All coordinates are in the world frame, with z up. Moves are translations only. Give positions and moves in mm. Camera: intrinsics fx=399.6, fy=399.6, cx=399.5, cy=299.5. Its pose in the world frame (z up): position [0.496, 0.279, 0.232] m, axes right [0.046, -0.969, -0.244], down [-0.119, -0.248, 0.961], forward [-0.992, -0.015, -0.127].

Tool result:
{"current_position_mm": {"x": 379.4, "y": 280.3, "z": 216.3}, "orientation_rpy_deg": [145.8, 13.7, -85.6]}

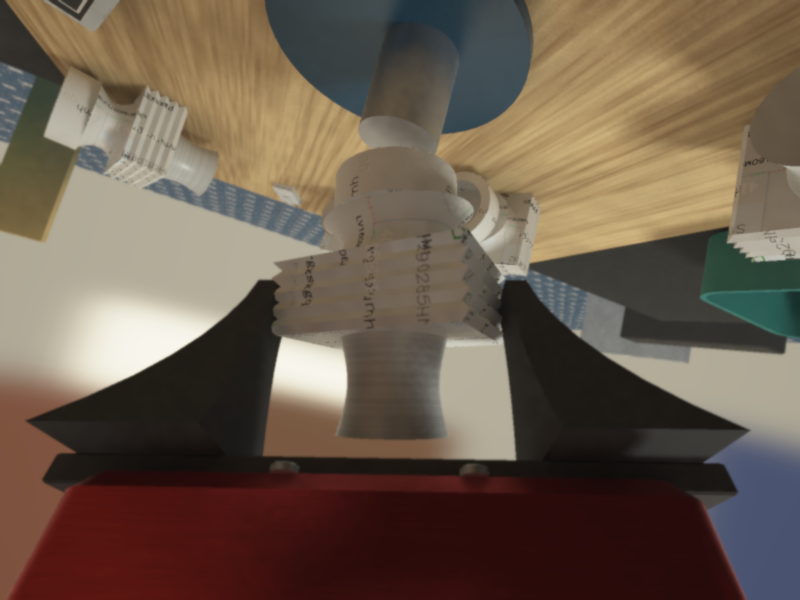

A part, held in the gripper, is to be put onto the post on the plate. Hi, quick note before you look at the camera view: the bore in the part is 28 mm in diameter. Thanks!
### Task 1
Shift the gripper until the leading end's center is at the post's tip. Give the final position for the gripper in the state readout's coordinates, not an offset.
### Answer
{"x": 379.5, "y": 283.3, "z": 202.7}
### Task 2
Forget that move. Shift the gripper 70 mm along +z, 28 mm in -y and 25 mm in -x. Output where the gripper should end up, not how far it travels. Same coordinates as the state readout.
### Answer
{"x": 354.4, "y": 252.3, "z": 286.3}
